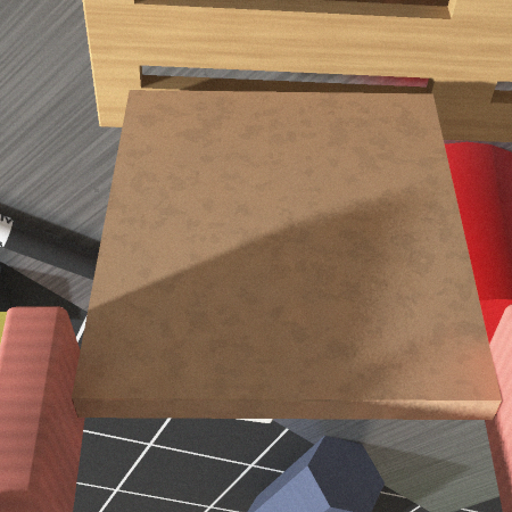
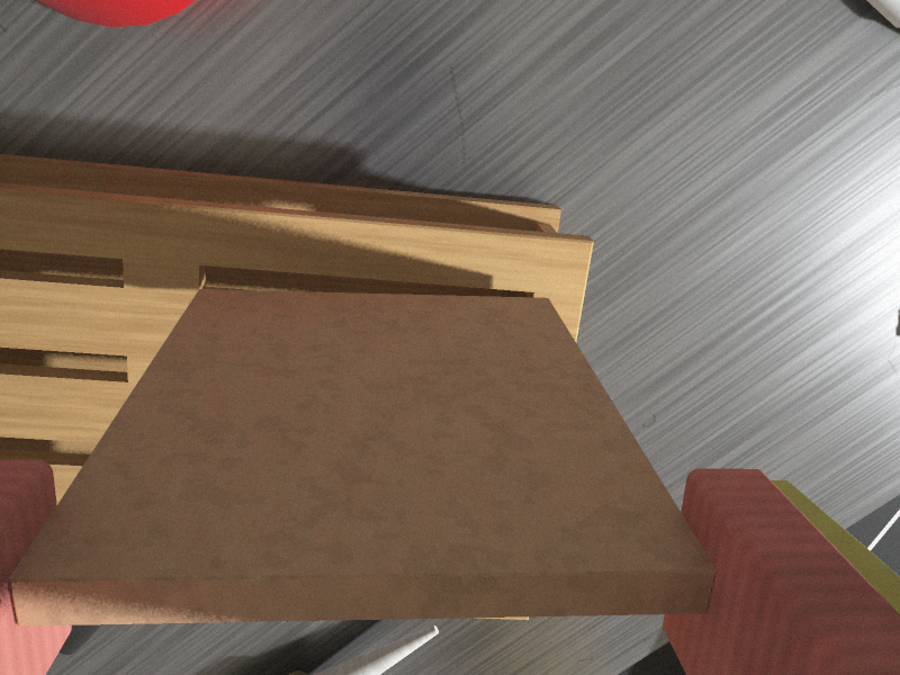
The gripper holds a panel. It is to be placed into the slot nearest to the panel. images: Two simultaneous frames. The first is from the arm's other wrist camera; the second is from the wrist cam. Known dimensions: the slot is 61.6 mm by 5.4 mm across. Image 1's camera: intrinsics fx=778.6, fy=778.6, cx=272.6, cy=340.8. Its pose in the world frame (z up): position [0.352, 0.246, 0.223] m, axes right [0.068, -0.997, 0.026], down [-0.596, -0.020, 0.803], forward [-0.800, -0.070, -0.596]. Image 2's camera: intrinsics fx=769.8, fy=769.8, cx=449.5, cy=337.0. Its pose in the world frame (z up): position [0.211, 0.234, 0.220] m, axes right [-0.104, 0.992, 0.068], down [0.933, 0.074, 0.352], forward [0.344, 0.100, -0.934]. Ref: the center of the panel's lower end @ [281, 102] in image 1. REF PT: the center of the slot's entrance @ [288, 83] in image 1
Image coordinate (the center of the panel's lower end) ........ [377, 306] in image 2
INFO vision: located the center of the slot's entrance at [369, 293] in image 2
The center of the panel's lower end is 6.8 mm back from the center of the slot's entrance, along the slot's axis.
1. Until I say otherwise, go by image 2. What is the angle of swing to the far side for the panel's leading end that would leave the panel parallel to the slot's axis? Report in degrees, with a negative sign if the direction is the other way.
2
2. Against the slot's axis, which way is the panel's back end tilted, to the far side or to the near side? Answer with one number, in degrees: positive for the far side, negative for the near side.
2
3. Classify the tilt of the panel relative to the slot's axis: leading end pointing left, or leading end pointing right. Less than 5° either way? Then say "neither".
neither
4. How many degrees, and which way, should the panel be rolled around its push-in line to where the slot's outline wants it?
3° clockwise.
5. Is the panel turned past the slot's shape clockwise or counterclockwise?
counterclockwise
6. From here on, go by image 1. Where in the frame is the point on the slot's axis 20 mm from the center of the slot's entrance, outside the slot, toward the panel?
[292, 145]
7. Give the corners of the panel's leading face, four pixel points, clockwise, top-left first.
[129, 89], [432, 93], [428, 114], [132, 110]
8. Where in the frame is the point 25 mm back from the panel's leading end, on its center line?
[282, 182]
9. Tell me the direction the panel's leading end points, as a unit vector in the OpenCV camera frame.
[0.00, -0.78, 0.62]
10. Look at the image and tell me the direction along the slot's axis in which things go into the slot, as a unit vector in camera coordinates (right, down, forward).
[-0.03, -0.80, 0.60]
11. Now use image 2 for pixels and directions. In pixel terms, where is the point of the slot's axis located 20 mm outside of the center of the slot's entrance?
[365, 330]
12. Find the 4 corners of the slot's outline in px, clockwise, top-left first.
[199, 265], [534, 292], [530, 319], [199, 293]
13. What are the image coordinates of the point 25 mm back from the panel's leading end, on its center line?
[377, 364]
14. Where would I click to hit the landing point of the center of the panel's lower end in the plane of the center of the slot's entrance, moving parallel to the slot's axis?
[378, 295]
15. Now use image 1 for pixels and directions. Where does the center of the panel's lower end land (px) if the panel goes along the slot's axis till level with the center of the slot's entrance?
[280, 81]
